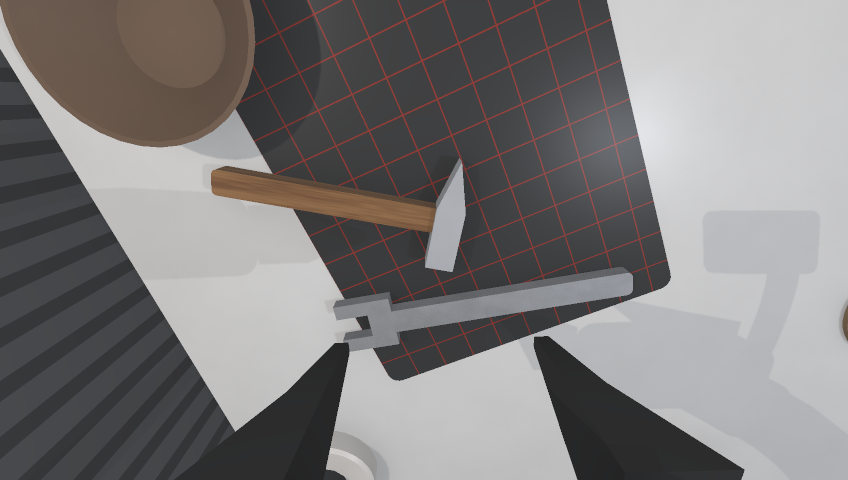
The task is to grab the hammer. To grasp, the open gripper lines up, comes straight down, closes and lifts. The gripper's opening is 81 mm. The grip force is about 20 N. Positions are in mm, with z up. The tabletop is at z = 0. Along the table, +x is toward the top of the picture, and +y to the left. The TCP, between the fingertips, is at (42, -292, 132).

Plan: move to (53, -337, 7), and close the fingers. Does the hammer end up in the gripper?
No
